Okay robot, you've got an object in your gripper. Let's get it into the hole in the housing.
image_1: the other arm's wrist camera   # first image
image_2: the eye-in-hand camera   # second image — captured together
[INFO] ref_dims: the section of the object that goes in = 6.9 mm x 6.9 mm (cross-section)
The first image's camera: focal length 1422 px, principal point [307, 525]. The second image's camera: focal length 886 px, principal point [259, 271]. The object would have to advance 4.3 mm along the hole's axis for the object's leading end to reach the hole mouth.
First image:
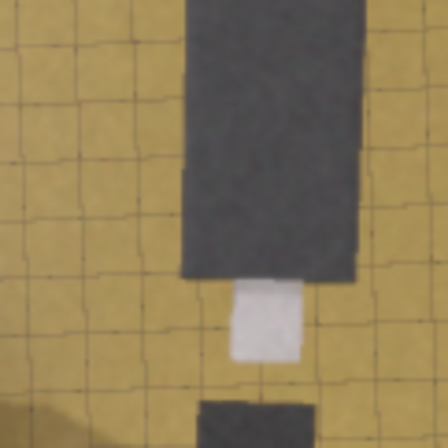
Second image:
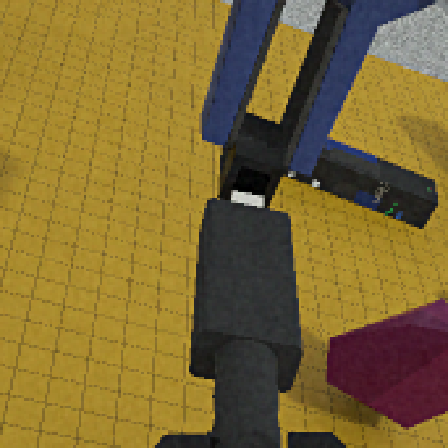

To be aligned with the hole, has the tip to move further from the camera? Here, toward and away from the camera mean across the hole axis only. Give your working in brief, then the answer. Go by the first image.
The first image: tip at [265, 361], hole at [259, 402]
The second image: tip at [244, 206], hole at [251, 184]
Let g be the gap along the axis, d the offset away from the first image's camera, and s the offset to the right in the first image
s ≈ 0.5 mm
In the first image it looks 4.4 mm out along the axis: 1.0 g + 0.01 d = 4.4
In the second image it looks 4.9 mm out along the axis: 0.48 g + 0.84 d - 0.25 s = 4.9
Solving: g = 4.4 mm, d = 3.5 mm
So: No
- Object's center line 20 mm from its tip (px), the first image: [270, 168]
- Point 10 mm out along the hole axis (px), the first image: [262, 305]
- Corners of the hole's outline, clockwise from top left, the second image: [241, 165], [271, 175], [260, 202], [230, 192]
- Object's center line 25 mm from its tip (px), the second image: [245, 267]
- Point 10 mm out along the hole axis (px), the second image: [251, 207]
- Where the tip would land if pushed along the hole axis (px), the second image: [244, 196]
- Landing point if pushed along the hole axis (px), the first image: [263, 401]
